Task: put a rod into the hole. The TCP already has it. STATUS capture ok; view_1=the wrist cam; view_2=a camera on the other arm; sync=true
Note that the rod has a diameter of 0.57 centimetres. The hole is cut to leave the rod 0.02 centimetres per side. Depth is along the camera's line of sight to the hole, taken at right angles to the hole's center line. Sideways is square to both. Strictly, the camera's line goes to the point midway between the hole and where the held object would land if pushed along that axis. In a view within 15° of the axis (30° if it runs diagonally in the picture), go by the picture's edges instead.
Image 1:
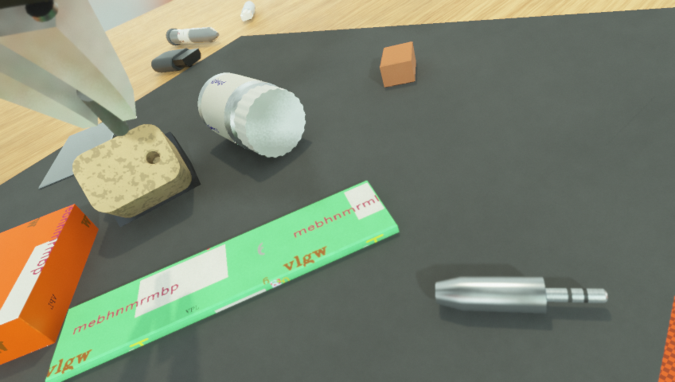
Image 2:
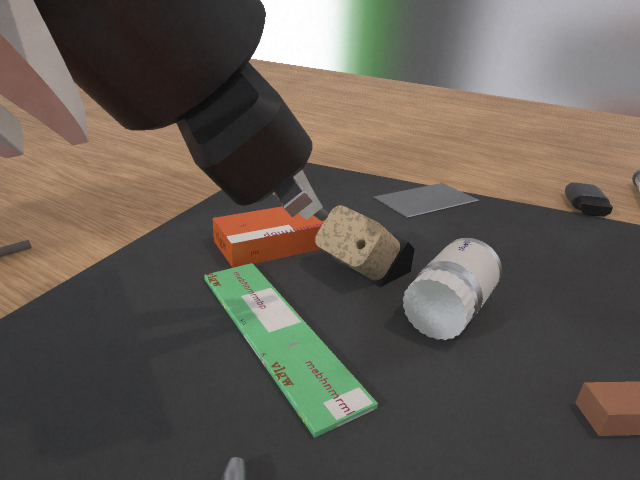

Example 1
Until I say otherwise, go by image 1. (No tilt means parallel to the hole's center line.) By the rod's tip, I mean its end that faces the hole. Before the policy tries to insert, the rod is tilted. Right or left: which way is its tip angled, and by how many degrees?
Left, 5 degrees
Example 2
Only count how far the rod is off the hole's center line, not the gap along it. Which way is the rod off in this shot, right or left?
It's off to the right.
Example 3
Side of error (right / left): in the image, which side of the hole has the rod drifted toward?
Right
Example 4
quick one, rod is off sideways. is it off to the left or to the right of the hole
to the right
